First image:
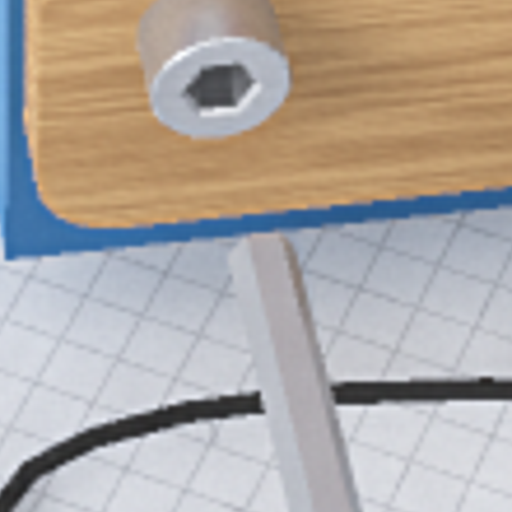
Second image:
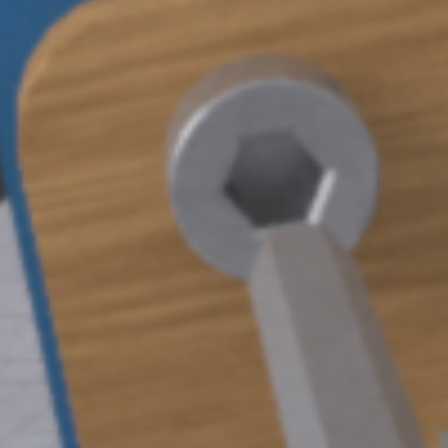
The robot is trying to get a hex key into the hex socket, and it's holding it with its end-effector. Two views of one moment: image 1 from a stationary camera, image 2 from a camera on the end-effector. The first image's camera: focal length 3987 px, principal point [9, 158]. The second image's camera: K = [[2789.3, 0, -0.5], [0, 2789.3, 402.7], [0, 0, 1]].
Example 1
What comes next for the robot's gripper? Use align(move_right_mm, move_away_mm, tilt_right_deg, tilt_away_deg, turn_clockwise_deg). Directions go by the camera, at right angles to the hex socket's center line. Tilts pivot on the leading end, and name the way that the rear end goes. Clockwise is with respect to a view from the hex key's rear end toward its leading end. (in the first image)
align(0.1, -0.1, 0, 0, 0)
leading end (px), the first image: [260, 249]
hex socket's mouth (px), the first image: [221, 90]
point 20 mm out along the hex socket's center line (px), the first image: [248, 198]
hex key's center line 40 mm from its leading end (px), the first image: [319, 488]
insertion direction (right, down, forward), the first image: [-0.14, -0.73, 0.67]
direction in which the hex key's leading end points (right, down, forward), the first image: [-0.14, -0.73, 0.67]
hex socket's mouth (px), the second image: [274, 183]
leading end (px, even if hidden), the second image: [301, 270]
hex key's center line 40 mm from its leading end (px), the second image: [351, 429]
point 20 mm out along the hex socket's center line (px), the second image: [292, 240]
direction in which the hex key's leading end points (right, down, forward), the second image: [0.02, -0.32, 0.95]
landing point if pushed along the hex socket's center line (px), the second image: [274, 184]
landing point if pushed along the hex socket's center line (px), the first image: [221, 90]
